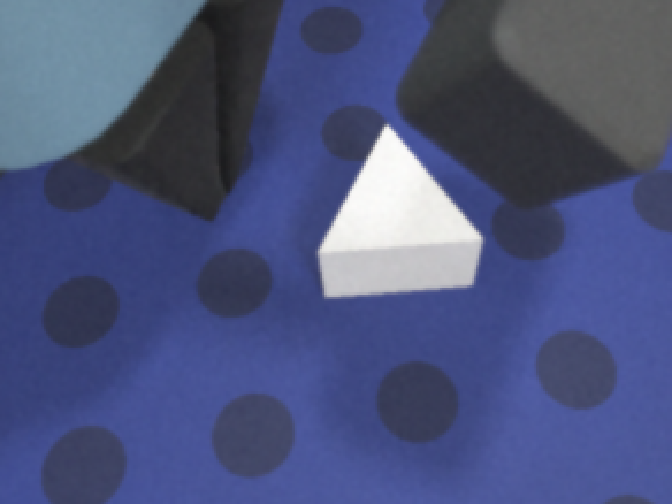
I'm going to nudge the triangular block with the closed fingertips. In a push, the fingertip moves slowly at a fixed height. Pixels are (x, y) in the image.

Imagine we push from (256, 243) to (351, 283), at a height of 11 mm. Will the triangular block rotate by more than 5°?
Yes
